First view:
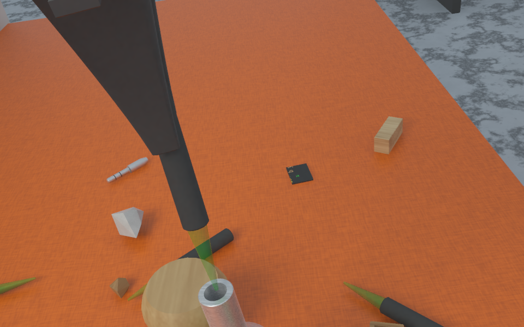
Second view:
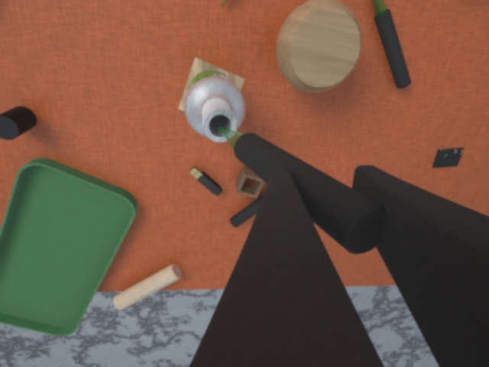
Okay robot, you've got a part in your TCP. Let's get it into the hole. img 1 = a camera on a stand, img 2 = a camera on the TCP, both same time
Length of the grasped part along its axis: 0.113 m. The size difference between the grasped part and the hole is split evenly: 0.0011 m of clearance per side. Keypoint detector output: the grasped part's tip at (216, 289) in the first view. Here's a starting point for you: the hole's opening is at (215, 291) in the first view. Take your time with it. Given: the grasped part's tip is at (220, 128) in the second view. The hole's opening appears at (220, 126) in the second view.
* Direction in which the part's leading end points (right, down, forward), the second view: [-0.39, -0.38, 0.84]
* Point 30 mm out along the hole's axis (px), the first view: (199, 251)
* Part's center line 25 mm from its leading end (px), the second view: (236, 139)
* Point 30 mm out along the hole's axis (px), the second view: (224, 140)
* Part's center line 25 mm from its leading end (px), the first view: (203, 248)
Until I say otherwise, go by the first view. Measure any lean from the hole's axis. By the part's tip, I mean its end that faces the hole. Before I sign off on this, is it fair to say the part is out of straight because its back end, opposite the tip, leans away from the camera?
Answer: Yes
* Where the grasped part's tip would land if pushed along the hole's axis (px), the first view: (217, 291)
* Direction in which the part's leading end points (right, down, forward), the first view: [0.24, 0.92, 0.30]
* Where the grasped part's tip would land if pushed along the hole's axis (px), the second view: (220, 128)
